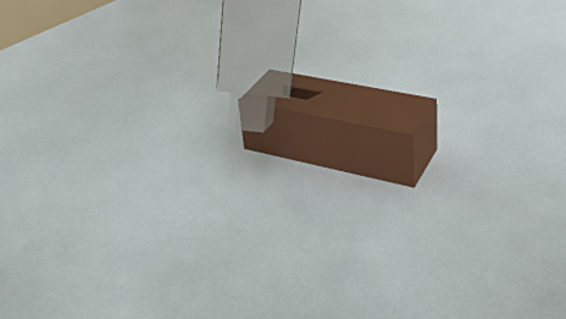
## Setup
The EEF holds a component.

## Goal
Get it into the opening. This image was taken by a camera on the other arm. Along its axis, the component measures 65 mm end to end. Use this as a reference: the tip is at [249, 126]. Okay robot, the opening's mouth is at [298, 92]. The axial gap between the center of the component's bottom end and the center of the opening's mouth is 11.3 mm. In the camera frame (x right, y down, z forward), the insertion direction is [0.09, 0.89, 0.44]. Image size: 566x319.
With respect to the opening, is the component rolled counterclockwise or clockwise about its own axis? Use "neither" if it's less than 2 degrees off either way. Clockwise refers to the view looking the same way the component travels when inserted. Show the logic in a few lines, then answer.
Across its tip, its midline runs from [228, 124] to [271, 128]
Matched to the opening, that would run from [231, 118] to [268, 133]
So it's rolled about 25° counterclockwise
Final answer: Counterclockwise
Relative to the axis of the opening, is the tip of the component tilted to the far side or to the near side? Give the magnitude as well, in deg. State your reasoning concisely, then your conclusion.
Tip at [249, 126]
20 mm back along its center line: [258, 40]
If it were straight, that would be at [239, 36]
The difference has a component of 4.1 px to the near side
At about 2.38 px/mm, that's 4.1 / 2.38 = 1.7 mm
Its rear end leans asin(1.7 / 20) = 5° that way, so its tip points to the far side
Final answer: 5 degrees to the far side
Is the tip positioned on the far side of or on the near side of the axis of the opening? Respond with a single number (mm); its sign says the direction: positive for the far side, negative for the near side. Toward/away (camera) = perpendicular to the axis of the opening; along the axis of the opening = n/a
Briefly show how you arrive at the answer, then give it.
Tip at [249, 126], opening at [298, 92]
Gap along the axis ≈ 11.3 mm
Pushed straight in, it lands at [255, 172]
Its miss has a component of 75.4 px to the near side
Scale that way ≈ 2.46 px/mm
Offset = 75.4 / 2.46 = 30.7 mm
Final answer: -30.7
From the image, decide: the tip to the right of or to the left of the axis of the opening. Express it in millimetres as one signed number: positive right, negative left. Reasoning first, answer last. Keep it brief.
Tip at [249, 126], opening at [298, 92]
Gap along the axis ≈ 11.3 mm
Pushed straight in, it lands at [255, 172]
Its miss has a component of 50.8 px left
Scale that way ≈ 4.53 px/mm
Offset = 50.8 / 4.53 = 11.2 mm
Final answer: -11.2
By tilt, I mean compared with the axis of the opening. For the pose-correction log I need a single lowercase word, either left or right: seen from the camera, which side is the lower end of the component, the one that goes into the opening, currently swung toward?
left
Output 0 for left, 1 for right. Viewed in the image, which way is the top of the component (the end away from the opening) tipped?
1
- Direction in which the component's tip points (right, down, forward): [-0.09, 0.85, 0.51]
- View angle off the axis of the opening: 60 degrees
